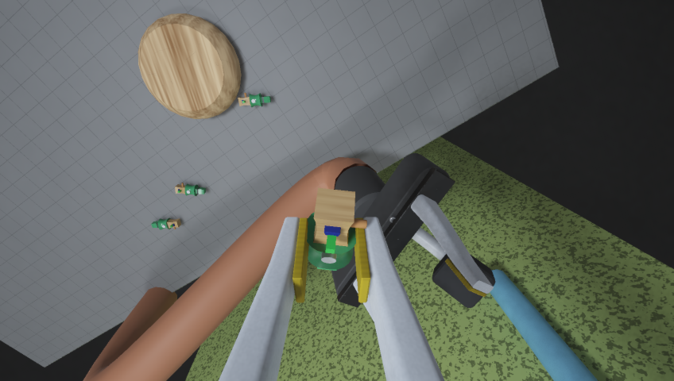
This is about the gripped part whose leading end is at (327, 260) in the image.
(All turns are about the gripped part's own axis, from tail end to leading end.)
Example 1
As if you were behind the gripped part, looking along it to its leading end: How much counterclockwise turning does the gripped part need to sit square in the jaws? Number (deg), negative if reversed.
5
